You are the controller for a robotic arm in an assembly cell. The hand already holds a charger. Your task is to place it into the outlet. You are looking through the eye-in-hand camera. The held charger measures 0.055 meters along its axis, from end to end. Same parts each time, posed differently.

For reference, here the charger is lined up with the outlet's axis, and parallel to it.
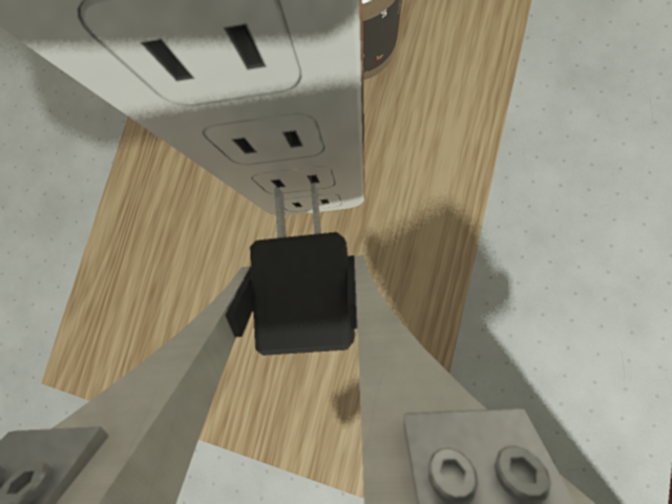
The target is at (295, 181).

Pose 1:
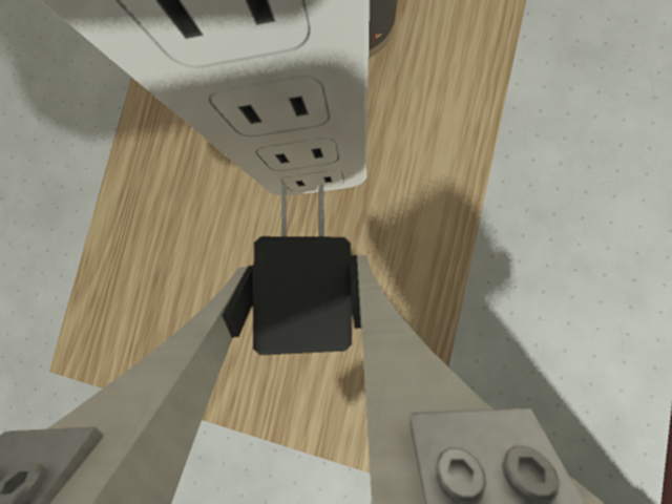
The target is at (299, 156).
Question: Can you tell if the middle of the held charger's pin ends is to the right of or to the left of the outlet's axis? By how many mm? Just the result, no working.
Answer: 0.1 mm left
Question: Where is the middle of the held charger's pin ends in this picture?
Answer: (302, 186)

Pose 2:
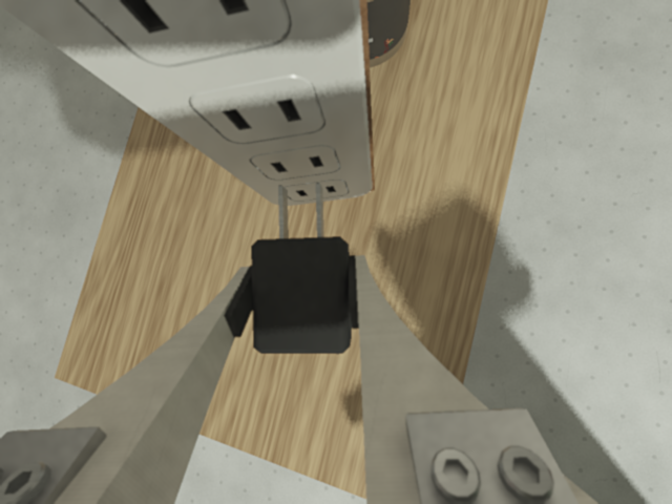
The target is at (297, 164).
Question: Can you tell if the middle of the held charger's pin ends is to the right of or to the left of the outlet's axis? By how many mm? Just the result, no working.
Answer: 0.5 mm right
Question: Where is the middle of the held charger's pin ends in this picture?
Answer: (300, 185)

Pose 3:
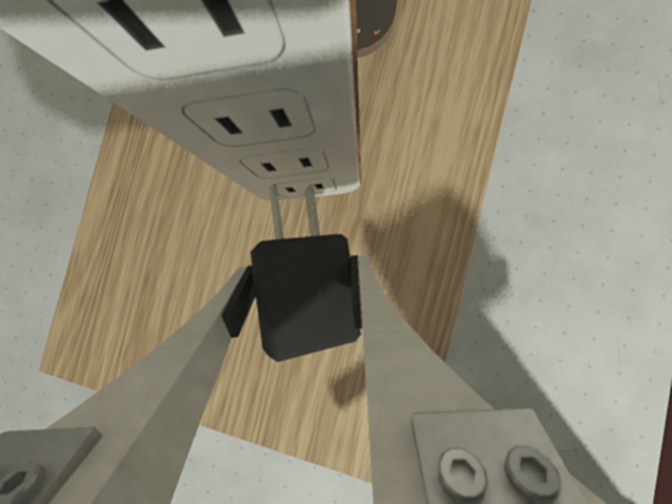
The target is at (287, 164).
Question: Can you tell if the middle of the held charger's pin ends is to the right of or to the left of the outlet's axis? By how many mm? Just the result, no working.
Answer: 0.7 mm right
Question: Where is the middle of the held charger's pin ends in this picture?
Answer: (291, 187)

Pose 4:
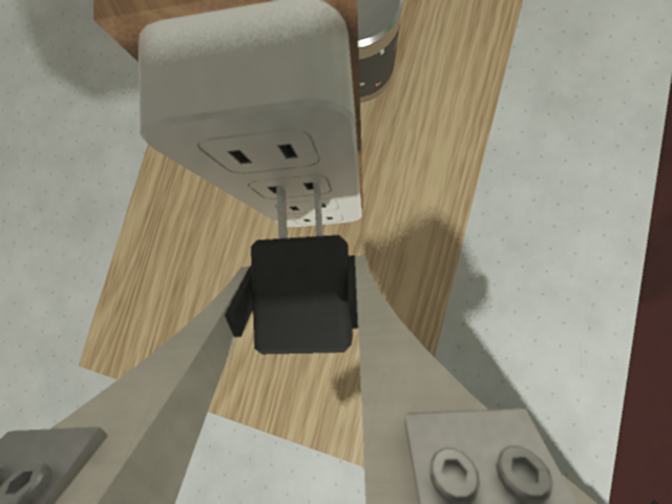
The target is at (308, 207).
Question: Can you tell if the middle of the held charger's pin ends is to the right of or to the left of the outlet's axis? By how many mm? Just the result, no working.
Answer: 3.0 mm left
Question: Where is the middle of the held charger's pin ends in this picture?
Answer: (299, 186)

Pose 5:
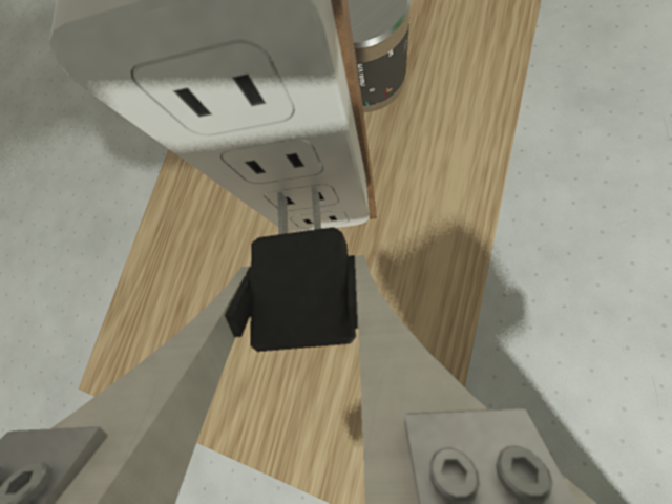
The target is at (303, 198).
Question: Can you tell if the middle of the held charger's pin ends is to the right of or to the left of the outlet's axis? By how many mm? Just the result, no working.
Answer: 1.7 mm left
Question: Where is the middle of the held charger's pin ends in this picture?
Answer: (298, 192)

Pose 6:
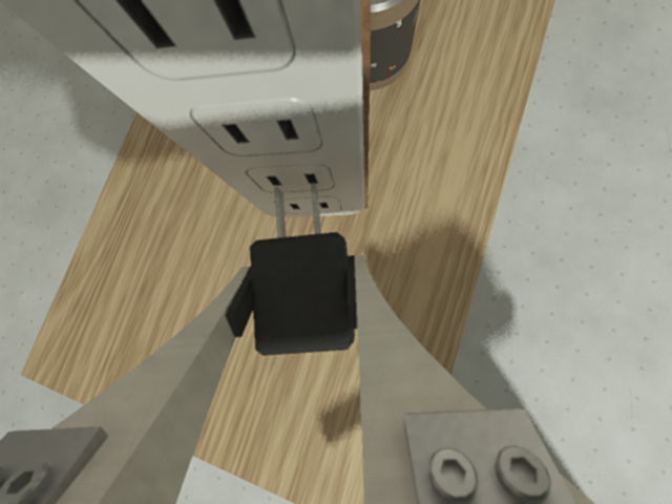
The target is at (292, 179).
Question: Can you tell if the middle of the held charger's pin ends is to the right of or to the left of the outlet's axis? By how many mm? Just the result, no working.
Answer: 1.2 mm right
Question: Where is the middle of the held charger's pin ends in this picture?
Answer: (296, 187)
